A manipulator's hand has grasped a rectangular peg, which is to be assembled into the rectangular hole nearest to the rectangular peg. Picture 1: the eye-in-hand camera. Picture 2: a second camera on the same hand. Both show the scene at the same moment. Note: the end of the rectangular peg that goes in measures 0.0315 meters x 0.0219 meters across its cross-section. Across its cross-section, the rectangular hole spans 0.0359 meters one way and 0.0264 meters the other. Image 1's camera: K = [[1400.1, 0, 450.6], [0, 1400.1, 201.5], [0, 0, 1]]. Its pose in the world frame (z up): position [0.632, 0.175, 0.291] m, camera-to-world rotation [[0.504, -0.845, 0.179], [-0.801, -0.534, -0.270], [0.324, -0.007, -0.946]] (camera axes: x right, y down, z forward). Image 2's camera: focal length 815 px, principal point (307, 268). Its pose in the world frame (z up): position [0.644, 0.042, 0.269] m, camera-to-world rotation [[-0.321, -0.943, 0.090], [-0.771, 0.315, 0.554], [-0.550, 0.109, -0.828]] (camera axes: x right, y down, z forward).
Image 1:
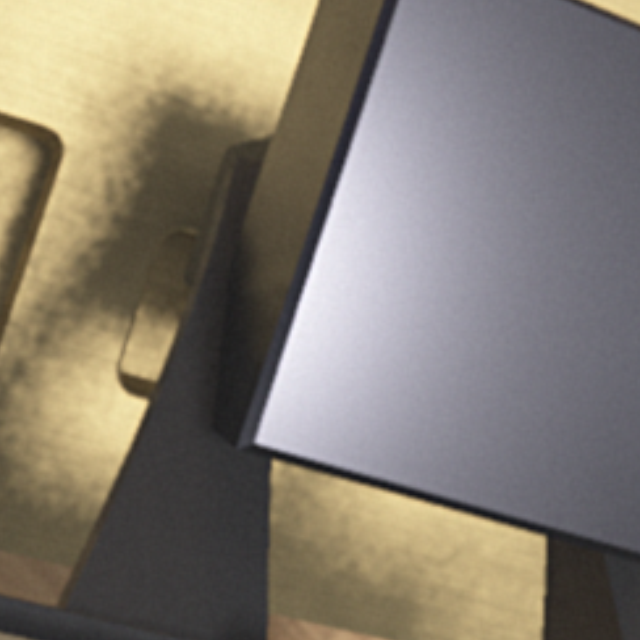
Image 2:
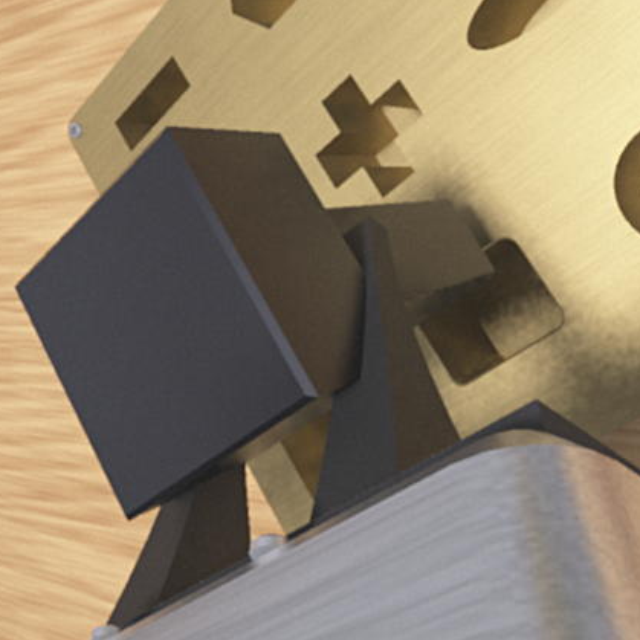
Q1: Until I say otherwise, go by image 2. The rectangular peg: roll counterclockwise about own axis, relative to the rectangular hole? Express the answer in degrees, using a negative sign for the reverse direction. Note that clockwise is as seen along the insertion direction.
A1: -1

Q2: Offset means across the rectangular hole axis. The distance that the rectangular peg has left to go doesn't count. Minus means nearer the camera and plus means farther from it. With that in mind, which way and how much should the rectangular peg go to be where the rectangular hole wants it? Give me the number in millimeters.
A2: -3.8 mm

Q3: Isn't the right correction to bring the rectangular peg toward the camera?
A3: Yes

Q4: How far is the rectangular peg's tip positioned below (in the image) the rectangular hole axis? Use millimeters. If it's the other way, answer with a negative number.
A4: -15.3

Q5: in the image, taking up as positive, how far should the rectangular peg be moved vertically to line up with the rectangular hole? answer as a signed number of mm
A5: -15.3 mm

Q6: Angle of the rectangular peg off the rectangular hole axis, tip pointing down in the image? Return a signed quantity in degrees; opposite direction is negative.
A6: 0
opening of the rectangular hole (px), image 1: (249, 338)
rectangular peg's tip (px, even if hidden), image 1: (302, 245)
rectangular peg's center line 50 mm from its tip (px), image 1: (401, 253)
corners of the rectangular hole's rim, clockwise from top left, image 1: (166, 225), (377, 291), (329, 446), (113, 387)
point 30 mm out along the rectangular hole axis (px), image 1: (289, 356)
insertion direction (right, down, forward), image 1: [-0.32, 0.01, 0.95]
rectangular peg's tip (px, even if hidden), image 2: (424, 268)
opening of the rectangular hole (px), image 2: (482, 313)
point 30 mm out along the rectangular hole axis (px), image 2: (433, 333)
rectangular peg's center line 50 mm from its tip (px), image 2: (315, 294)
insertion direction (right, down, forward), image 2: [0.55, -0.11, 0.83]
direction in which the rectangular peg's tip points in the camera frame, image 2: [0.55, -0.10, 0.83]
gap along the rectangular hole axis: 15.7 mm
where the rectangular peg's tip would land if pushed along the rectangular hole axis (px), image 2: (450, 262)
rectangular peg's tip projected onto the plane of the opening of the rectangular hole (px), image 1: (281, 243)
